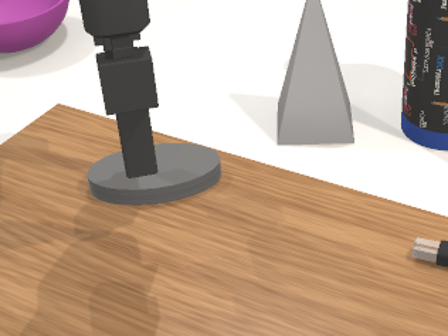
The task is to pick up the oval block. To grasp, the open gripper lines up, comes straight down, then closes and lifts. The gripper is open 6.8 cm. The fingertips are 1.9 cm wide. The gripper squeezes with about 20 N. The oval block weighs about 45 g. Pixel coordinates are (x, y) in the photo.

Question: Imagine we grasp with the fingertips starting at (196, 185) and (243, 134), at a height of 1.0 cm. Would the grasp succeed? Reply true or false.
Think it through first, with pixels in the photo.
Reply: Way in: a finger hits the oval block at (182, 180).
Answer: false
